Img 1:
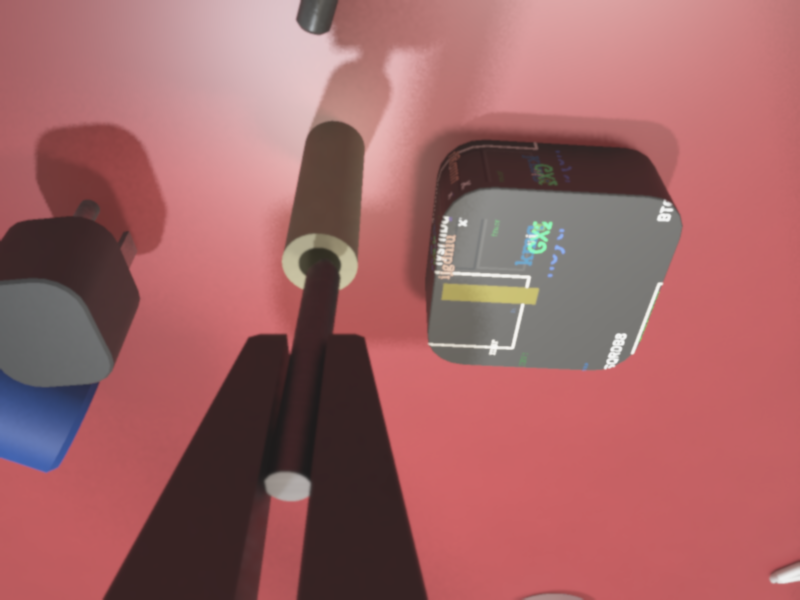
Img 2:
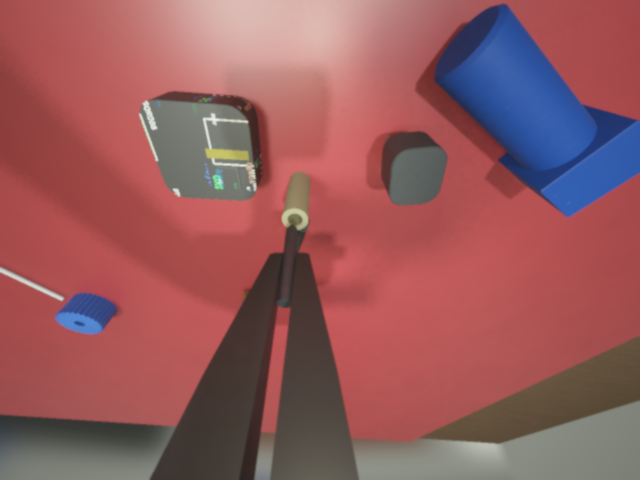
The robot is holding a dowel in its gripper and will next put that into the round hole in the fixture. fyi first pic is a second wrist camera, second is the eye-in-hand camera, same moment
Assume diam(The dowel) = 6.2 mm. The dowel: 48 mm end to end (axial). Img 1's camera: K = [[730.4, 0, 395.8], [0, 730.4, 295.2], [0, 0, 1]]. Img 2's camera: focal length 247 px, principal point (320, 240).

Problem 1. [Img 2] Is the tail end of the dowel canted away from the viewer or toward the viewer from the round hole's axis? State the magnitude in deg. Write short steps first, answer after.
If it were straight, the dowel would be seen about 38° from end-on
It's seen about 38° from end-on
Its tail end leans 38 - 38 = 0°
So: 0°
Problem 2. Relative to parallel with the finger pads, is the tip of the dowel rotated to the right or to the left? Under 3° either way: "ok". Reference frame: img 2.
ok
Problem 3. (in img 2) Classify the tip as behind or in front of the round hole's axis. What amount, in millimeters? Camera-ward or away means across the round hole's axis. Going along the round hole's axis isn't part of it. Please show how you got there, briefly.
Img 2: tip at (292, 226), round hole at (295, 219)
Img 1: tip at (325, 264), round hole at (319, 264)
Let g be the gap along the axis, d the offset away from img 2's camera, and s the offset to the right in img 2
s ≈ -1.0 mm
In img 2 it looks 3.7 mm out along the axis: 0.59 g + 0.81 d + 0.01 s = 3.7
In img 1 it looks -0.1 mm out along the axis: 0.62 g - 0.78 d - 0.01 s = -0.1
Solving: g = 2.9 mm, d = 2.5 mm
So: Behind, 2.5 mm
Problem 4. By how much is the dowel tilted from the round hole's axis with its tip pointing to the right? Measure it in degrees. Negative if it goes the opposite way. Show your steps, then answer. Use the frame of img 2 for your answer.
Tip at (292, 226)
30 mm back along its center line: (288, 268)
If it were straight, that would be at (286, 268)
The difference has a component of 2.0 px to the right
At about 2.31 px/mm, that's 2.0 / 2.31 = 0.9 mm
Its tail end leans asin(0.9 / 30) = 2° that way, so its tip points to the left
So: -2
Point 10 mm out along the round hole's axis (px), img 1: (315, 299)
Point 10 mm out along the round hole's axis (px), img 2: (293, 231)
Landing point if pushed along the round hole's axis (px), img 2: (292, 223)
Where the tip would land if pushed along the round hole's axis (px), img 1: (326, 254)
